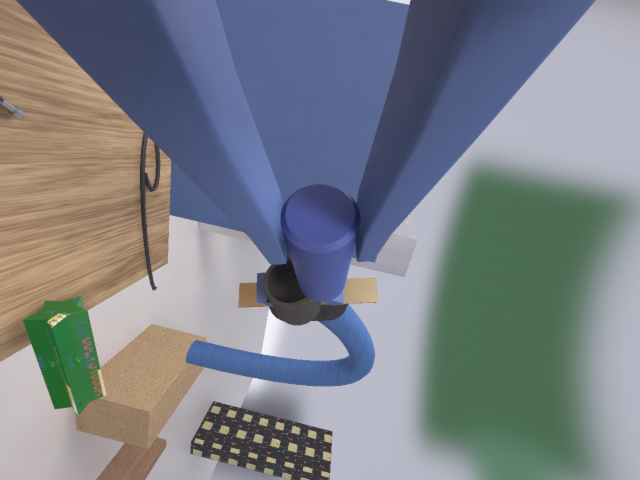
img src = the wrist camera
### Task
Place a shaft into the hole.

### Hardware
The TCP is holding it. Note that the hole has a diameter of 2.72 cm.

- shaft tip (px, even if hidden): (322, 279)
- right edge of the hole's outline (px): (313, 275)
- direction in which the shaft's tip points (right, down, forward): [0.02, 0.44, 0.90]
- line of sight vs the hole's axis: 24 degrees
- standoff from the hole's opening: 3.7 mm
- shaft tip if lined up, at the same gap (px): (289, 277)
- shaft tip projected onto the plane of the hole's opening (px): (322, 281)
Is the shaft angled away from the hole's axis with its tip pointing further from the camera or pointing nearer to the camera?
further
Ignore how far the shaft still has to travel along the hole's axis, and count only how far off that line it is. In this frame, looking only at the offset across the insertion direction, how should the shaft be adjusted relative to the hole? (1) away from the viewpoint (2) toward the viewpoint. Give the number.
1
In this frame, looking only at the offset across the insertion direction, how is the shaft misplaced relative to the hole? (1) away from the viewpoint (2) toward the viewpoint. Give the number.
2
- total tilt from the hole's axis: 5 degrees
